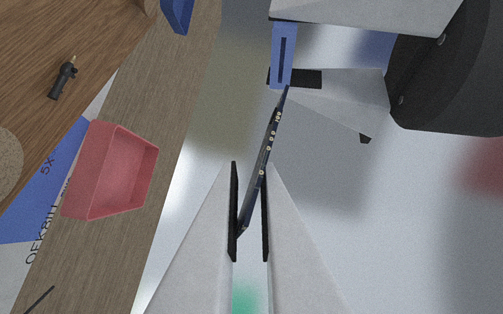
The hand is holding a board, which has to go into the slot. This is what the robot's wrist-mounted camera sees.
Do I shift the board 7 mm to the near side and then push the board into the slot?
Not yet. Tilt the board's back end 9.9 deg right, pivoting on its tip. Twist it 14.8 deg counterclockwise, as seen from its back end. Then make that move, and guide it straight in.

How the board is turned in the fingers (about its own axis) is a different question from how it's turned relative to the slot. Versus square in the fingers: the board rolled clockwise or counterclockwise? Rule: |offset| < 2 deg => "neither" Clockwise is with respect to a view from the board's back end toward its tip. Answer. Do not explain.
Clockwise
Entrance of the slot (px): [281, 62]
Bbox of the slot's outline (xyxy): [277, 37, 286, 83]
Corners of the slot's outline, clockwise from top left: [281, 37], [286, 37], [281, 83], [277, 82]
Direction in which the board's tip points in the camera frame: [0.27, -0.80, 0.54]

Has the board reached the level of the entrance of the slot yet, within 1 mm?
No
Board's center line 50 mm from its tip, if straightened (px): [273, 200]
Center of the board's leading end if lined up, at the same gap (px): [280, 93]
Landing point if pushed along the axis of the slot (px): [280, 73]
